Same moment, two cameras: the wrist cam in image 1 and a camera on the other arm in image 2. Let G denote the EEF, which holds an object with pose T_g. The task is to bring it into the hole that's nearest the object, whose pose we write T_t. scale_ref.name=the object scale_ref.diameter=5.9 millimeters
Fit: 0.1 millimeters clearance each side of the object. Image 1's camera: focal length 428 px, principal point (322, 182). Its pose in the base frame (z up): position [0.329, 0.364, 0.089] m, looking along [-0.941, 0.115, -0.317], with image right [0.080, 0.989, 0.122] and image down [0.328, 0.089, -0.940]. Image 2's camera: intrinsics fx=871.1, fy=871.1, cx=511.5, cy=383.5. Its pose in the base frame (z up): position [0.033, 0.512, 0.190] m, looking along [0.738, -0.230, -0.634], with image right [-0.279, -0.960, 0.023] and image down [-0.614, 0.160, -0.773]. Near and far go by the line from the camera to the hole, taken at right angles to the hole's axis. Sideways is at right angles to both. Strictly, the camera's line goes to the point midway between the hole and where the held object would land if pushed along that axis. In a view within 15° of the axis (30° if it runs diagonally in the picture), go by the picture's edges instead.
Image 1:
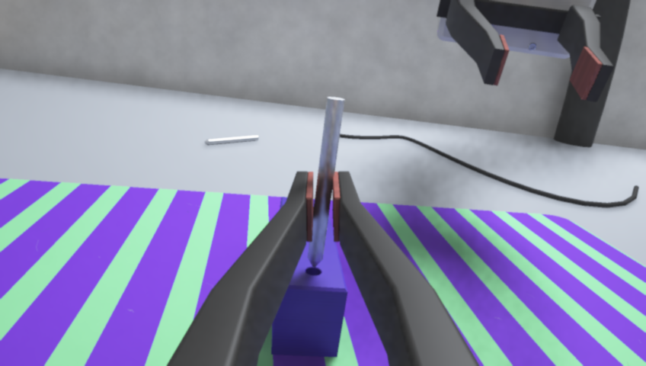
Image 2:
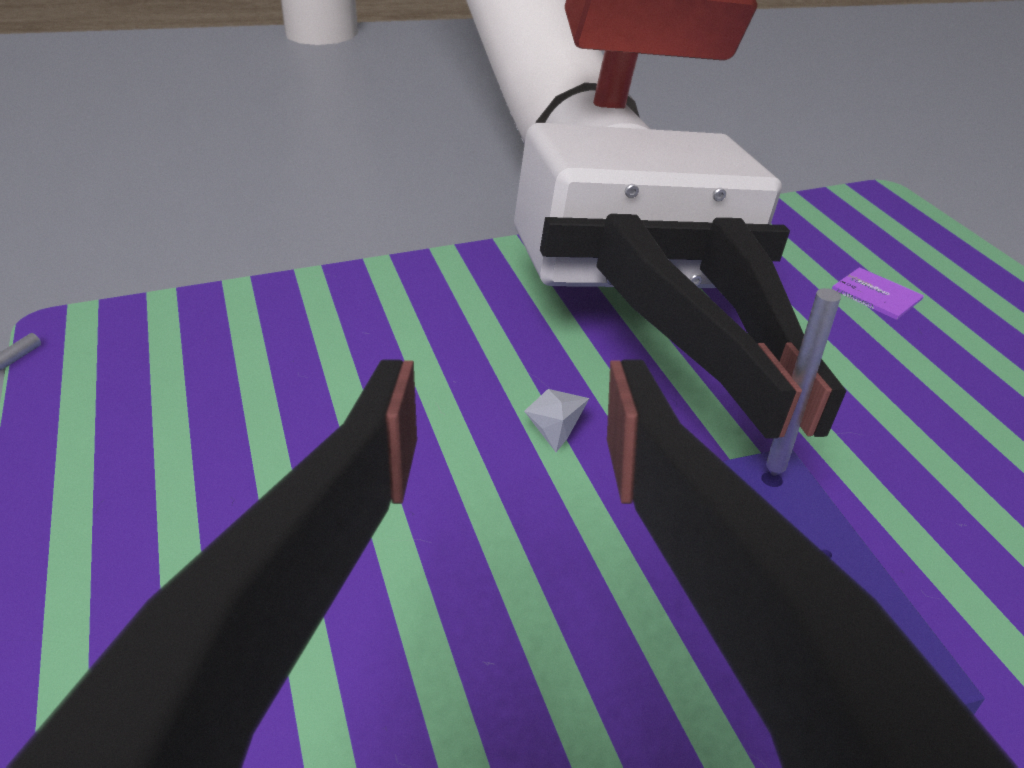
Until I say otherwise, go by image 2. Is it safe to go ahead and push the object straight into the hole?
Yes. It's lined up and straight, so guide it straight in.
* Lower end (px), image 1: (314, 266)
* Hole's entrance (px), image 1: (313, 271)
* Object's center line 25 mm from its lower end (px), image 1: (322, 205)
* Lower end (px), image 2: (773, 474)
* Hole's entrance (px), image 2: (772, 478)
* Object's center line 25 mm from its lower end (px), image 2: (793, 410)
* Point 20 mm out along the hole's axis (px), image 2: (787, 429)
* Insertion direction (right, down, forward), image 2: [-0.02, 0.77, 0.63]
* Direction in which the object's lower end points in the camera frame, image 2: [-0.02, 0.77, 0.64]
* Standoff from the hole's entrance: 2.1 mm
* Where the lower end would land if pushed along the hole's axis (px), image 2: (772, 479)
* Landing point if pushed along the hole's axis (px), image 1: (313, 270)
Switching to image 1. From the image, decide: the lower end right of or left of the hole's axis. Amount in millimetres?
0.0 mm
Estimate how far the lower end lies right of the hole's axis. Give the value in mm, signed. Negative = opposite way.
0.0
